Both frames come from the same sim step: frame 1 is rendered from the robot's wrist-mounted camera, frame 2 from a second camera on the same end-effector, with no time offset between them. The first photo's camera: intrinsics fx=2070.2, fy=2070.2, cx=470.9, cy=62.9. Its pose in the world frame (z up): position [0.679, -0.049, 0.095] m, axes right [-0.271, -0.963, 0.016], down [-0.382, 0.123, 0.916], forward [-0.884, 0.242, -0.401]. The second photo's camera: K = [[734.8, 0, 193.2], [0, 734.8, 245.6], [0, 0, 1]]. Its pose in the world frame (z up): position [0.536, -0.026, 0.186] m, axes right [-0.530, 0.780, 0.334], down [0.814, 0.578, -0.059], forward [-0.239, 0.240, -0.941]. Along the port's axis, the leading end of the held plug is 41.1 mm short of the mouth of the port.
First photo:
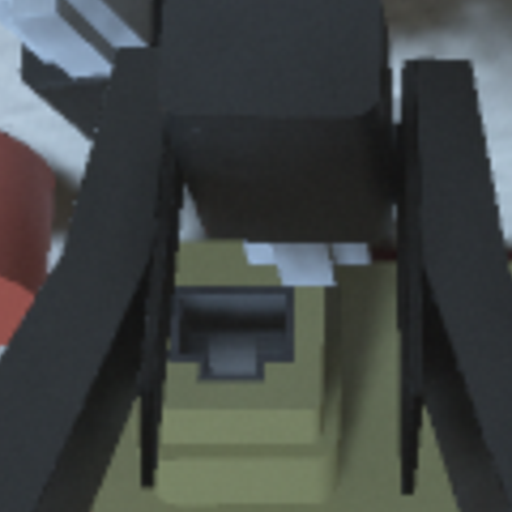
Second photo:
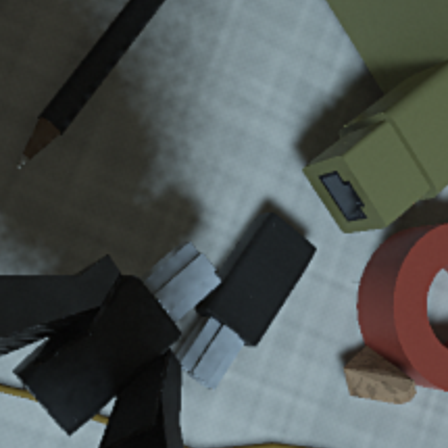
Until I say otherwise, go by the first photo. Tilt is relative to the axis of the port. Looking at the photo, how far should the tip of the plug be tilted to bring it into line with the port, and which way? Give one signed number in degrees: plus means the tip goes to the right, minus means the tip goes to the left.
-3°

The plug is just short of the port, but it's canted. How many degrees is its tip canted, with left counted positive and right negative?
-3°

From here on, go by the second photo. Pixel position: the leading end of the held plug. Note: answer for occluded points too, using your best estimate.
(201, 261)

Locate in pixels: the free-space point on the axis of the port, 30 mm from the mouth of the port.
(254, 267)

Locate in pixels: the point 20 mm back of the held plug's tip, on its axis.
(135, 319)

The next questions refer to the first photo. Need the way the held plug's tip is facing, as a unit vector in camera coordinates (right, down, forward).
[-0.01, 0.38, 0.92]

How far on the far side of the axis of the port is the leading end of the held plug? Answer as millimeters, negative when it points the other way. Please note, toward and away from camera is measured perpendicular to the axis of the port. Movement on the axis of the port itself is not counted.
-4.0

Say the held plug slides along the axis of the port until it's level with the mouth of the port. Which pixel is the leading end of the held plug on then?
(315, 348)

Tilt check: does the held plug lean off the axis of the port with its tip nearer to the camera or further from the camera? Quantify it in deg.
1° further

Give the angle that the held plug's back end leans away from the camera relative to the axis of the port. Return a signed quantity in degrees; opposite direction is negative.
-1

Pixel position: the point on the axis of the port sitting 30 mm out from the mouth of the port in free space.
(218, 240)

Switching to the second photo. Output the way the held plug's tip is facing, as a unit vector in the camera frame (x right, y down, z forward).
[0.72, -0.62, 0.32]

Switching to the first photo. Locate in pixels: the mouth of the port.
(232, 323)

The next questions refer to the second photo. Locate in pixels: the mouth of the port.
(342, 196)

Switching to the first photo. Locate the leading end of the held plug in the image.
(310, 232)

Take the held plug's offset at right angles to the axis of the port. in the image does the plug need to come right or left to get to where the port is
left

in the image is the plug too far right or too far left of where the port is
too far right

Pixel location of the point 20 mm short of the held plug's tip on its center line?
(295, 163)

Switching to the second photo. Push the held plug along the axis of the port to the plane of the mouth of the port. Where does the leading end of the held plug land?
(327, 163)

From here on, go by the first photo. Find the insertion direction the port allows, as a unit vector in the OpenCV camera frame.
[-0.06, 0.40, 0.91]

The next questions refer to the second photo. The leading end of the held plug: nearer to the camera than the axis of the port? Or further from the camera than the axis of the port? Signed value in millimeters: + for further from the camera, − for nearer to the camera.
-4.8

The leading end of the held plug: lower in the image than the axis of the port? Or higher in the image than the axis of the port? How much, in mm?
8.8 mm higher

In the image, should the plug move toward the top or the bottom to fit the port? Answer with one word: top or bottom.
bottom
